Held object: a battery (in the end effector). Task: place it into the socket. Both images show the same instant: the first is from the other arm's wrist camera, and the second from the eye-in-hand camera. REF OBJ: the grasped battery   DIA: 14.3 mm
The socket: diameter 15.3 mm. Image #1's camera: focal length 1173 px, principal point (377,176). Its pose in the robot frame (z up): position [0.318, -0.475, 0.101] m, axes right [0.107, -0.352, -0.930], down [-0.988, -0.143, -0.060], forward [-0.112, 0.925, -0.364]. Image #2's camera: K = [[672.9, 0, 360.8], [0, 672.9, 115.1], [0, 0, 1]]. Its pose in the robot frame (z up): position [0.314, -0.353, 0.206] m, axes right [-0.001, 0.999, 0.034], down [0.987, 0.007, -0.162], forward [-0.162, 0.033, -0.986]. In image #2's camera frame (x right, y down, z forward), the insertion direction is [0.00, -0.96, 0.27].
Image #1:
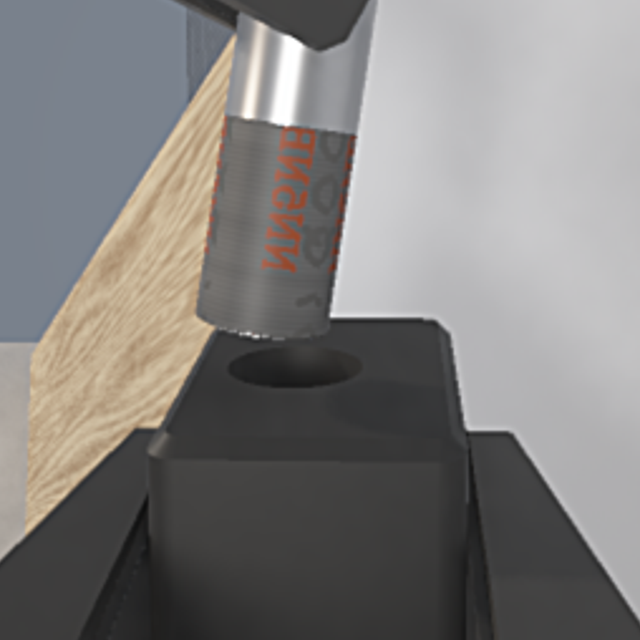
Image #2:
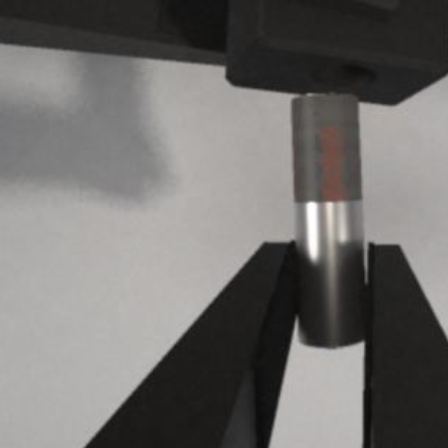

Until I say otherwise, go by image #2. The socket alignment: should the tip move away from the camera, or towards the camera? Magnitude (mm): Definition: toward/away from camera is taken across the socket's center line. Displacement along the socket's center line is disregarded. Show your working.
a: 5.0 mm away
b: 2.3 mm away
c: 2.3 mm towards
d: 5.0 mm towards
Image #2: tip at (324,97), socket at (344,76)
Image #1: tip at (261,325), socket at (295,366)
Let g be the gap along the axis, d the offset away from image #2's camera, and s the offset to the right in image #2
s ≈ -4.2 mm
In image #2 it looks 4.4 mm out along the axis: 0.95 g + 0.32 d = 4.4
In image #1 it looks -3.6 mm across the axis (right is positive): 0.96 d - 0.28 s = -3.6
Solving: g = 6.3 mm, d = -5.0 mm
So: a
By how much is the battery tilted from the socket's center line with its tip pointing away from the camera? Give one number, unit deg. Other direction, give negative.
-10
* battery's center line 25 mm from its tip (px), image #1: (295,94)
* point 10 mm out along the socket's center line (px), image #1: (295,279)
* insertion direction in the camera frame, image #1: [0.00, 0.99, 0.15]
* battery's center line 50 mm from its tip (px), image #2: (333,340)
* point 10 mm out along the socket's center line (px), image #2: (344,120)
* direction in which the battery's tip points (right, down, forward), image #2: [-0.04, -0.99, 0.10]
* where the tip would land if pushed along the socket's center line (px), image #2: (325,69)
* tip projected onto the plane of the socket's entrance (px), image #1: (261,382)
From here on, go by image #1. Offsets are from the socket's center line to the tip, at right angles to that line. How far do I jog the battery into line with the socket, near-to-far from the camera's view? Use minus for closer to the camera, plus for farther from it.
+5.3 mm
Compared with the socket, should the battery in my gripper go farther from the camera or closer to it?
It should go farther from the camera.
